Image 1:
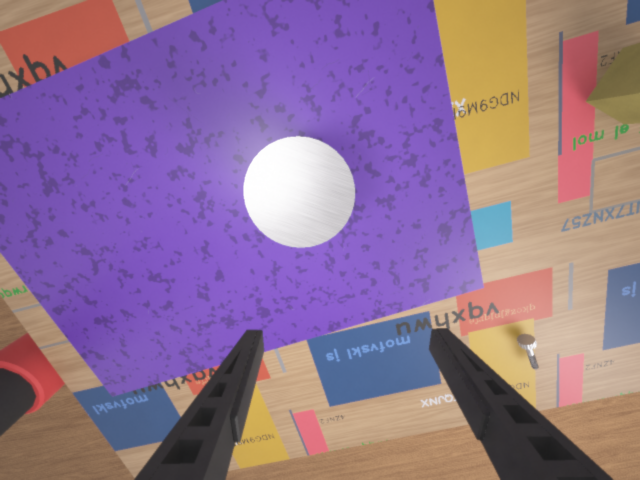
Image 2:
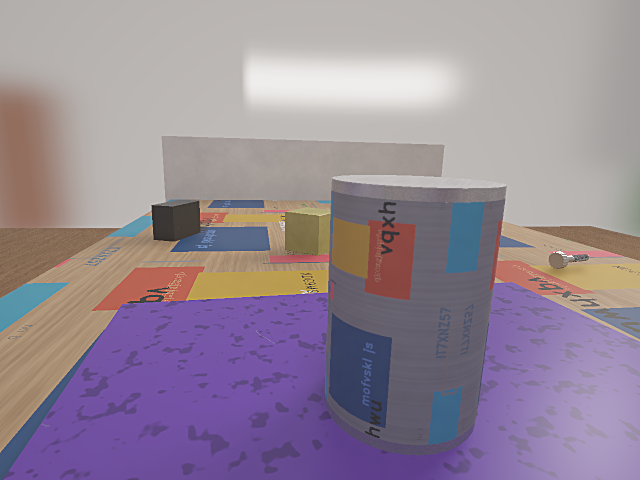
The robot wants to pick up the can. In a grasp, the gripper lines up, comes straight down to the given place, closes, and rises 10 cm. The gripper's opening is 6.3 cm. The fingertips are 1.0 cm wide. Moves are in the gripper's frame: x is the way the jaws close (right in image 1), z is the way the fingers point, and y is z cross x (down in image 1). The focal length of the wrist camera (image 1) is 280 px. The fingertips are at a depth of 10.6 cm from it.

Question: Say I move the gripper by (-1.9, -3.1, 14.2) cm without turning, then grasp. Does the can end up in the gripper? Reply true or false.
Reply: false

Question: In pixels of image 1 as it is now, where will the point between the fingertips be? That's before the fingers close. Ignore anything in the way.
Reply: (308, 194)

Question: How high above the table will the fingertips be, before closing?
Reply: 6.6 cm

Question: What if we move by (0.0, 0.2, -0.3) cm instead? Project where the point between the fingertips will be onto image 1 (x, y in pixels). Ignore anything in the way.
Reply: (347, 347)

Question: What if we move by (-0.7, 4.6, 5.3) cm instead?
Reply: (325, 344)
